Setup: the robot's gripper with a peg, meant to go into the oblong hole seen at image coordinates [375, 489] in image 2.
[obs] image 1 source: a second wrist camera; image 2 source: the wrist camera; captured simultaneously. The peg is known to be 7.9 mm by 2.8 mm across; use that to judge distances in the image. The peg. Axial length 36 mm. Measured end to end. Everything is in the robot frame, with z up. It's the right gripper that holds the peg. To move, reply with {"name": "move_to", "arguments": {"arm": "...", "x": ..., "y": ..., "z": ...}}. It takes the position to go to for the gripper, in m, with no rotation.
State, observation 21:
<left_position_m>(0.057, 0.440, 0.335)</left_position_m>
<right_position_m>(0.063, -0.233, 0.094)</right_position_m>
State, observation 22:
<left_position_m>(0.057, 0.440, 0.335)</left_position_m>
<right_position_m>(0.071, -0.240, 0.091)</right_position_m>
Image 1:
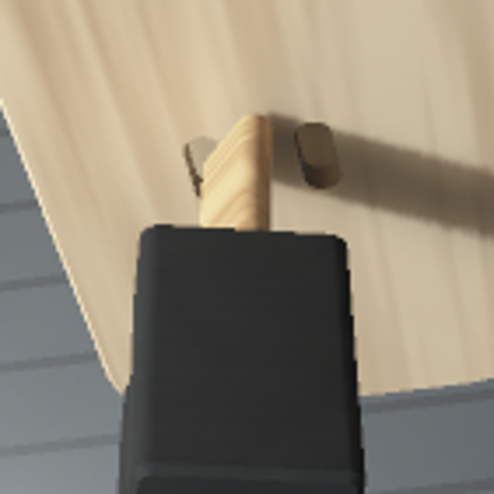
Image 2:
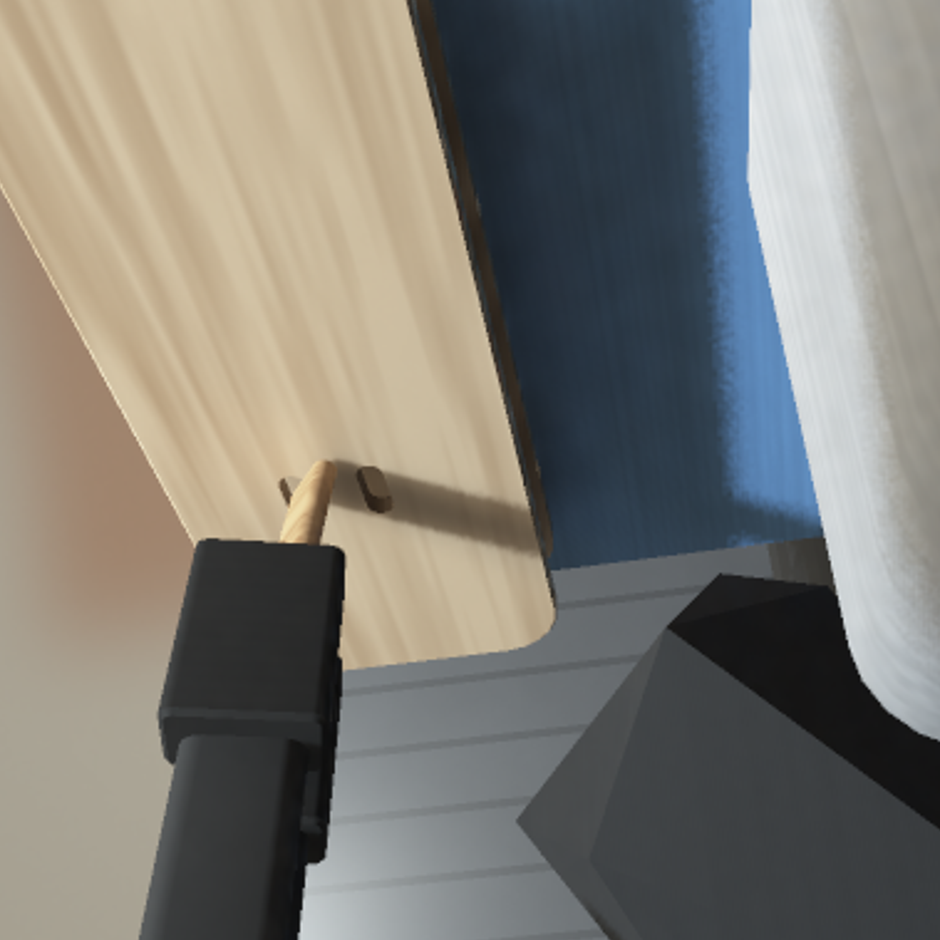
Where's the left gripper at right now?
(0.057, 0.440, 0.335)
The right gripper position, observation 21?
(0.063, -0.233, 0.094)
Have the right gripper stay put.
{"name": "move_to", "arguments": {"arm": "right", "x": 0.071, "y": -0.240, "z": 0.091}}
